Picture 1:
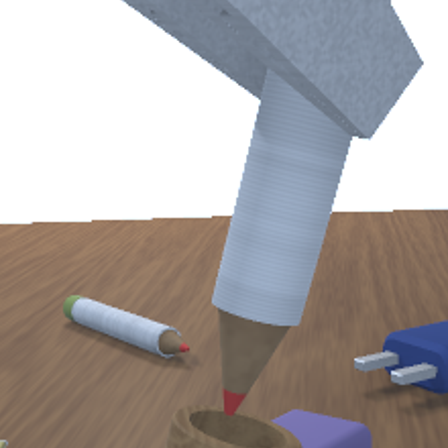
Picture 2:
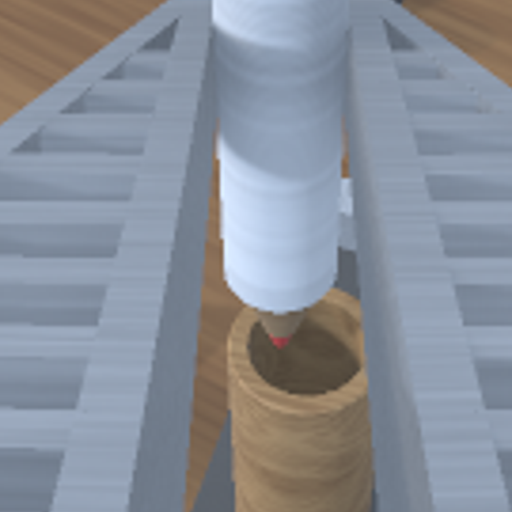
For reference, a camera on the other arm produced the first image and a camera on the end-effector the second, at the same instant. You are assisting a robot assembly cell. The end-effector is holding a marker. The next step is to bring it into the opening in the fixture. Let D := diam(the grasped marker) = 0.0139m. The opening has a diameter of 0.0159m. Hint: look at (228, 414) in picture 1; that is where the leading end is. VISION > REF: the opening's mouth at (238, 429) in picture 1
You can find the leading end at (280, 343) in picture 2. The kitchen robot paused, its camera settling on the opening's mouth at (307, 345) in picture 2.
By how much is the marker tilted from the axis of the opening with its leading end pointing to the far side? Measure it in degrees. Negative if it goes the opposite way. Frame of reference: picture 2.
0
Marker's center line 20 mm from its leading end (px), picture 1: (261, 290)
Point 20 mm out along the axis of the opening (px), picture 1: (271, 304)
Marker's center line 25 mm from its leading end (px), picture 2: (280, 224)
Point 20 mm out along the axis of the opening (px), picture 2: (309, 253)
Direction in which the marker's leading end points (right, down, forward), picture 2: [0.00, 0.72, 0.70]
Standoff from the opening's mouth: 1.1 mm
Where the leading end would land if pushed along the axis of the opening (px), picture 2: (280, 348)
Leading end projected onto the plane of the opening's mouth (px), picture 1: (227, 420)
